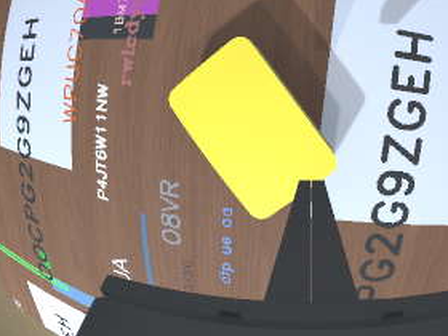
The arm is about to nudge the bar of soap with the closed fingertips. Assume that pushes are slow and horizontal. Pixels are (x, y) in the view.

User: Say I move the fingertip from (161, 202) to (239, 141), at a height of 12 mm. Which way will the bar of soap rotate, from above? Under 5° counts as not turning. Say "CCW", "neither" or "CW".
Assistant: neither
